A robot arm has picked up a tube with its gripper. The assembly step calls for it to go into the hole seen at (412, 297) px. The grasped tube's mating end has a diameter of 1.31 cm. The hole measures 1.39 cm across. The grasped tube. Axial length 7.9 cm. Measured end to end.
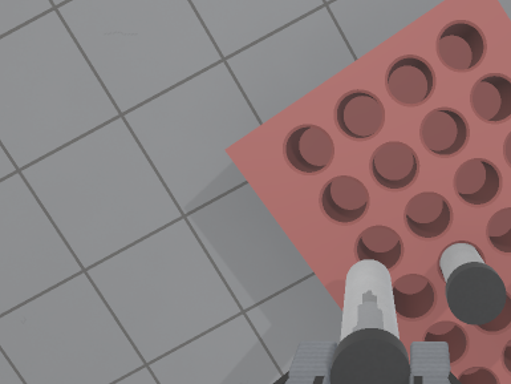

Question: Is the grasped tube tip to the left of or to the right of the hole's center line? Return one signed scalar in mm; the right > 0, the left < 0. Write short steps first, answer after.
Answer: Tip at [368, 280], hole at [412, 297]
Gap along the axis ≈ 16.0 mm
Pushed straight in, it lands at [369, 269]
Its miss has a component of 42.3 px to the left
Scale that way ≈ 3.16 px/mm
Offset = 42.3 / 3.16 = 13.4 mm
Answer: -13.4
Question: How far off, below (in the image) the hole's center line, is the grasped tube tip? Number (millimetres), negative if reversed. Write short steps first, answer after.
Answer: Tip at [368, 280], hole at [412, 297]
Gap along the axis ≈ 16.0 mm
Pushed straight in, it lands at [369, 269]
Its miss has a component of 28.8 px toward the top of the picture
Scale that way ≈ 3.08 px/mm
Offset = 28.8 / 3.08 = 9.4 mm
Answer: -9.4
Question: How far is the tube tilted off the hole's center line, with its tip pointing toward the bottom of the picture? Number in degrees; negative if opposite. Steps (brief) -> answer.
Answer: Tip at [368, 280]
50 mm back along its center line: [369, 331]
If it were straight, that would be at [362, 324]
The difference has a component of 7.0 px toward the bottom of the picture
At about 4.19 px/mm, that's 7.0 / 4.19 = 1.7 mm
Its tail end leans asin(1.7 / 50) = 2° that way, so its tip points toward the top of the picture
Answer: -2
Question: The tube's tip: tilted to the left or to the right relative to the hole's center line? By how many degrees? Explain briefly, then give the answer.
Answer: Tip at [368, 280]
50 mm back along its center line: [369, 331]
If it were straight, that would be at [362, 324]
The difference has a component of 7.2 px to the right
At about 4.35 px/mm, that's 7.2 / 4.35 = 1.7 mm
Its tail end leans asin(1.7 / 50) = 2° that way, so its tip points to the left
Answer: 2 degrees left
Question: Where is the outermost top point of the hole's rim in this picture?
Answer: [412, 276]
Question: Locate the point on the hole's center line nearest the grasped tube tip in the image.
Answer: [414, 310]
